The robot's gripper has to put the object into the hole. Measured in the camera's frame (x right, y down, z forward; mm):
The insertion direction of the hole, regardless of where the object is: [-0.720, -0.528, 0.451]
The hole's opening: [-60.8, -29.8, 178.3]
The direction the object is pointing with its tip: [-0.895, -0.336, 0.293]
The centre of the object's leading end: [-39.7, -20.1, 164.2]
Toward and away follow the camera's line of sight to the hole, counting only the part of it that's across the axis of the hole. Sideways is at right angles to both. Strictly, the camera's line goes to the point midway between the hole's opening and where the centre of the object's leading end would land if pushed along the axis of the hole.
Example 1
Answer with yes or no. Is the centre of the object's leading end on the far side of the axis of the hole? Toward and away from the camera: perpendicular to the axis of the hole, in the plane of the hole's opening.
no
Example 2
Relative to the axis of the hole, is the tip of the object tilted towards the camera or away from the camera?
towards
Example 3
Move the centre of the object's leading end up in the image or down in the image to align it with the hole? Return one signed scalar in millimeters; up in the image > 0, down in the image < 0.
-4.5
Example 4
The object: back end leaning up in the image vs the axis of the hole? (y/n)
yes
